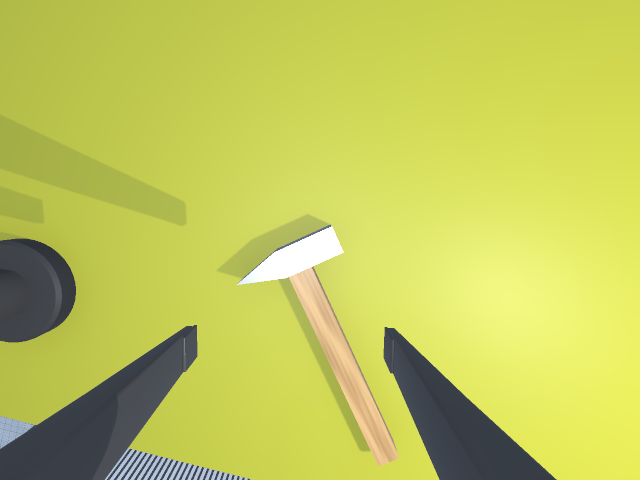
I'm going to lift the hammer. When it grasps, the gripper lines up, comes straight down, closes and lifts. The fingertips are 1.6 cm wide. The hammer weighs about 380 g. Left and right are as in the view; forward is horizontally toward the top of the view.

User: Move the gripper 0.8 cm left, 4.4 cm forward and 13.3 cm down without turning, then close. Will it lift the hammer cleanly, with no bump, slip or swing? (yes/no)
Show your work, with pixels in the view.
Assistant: Open fingertips: (239, 228) and (343, 229)
Their height above the table: 1.3 cm
Way in: clear.
The fingers overlap it by 1.1 cm from their tips.
They meet a corner or a slope.
That's too steep for friction to hold.
Answer: no

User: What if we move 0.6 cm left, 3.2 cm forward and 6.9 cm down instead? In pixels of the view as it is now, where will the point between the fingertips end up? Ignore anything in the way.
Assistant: (288, 253)

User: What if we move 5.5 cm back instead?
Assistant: (292, 447)

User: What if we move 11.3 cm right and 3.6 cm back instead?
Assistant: (518, 408)

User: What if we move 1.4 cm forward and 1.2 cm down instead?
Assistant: (292, 306)
